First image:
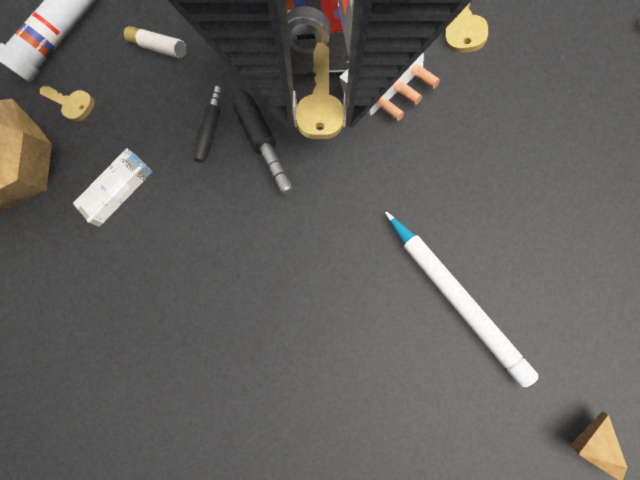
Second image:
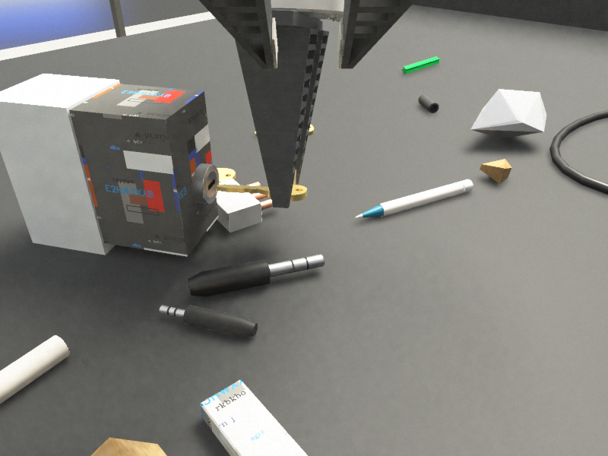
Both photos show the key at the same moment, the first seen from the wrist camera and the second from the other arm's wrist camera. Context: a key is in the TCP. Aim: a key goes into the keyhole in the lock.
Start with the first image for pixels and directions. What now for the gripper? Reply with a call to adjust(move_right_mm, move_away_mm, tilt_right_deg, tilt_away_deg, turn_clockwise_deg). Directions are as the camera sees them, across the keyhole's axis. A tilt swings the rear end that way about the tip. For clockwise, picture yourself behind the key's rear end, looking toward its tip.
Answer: adjust(-6.8, -2.5, -7, 2, -13)
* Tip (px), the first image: [320, 44]
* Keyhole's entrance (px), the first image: [306, 36]
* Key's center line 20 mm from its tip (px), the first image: [320, 80]
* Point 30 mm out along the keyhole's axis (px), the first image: [296, 93]
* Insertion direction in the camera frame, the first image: [0.13, -0.96, 0.26]
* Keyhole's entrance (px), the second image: [211, 184]
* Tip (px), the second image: [217, 187]
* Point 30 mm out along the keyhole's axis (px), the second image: [265, 191]
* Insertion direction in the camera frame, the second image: [-0.97, -0.14, 0.22]
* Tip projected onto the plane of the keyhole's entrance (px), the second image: [216, 187]
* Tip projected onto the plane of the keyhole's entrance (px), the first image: [320, 44]
